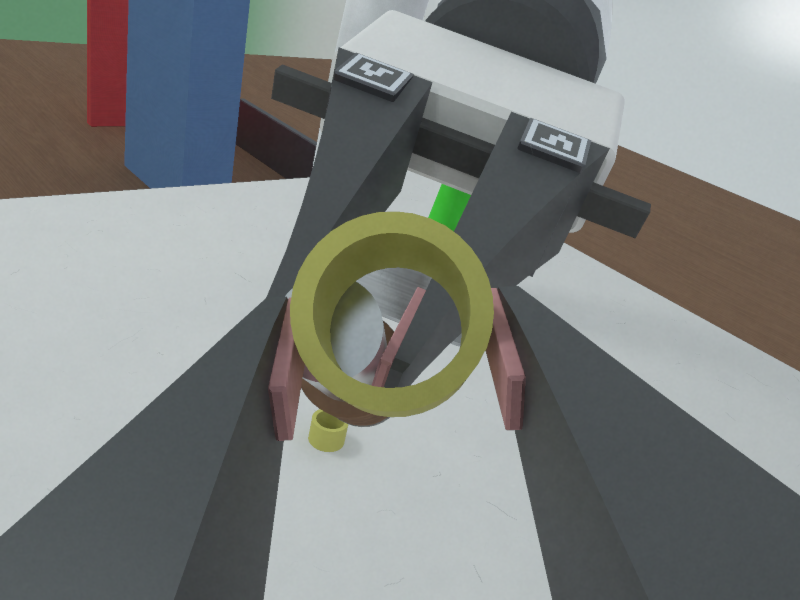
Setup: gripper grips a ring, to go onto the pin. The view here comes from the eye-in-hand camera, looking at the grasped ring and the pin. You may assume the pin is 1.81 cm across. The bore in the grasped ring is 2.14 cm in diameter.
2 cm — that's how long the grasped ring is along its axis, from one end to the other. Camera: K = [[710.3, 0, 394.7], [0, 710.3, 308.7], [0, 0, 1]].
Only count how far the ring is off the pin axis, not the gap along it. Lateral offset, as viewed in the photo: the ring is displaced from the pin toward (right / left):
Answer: Right

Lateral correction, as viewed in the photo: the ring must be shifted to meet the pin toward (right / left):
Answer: Left

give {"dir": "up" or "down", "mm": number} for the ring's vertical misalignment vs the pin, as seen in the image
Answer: {"dir": "down", "mm": 0.8}
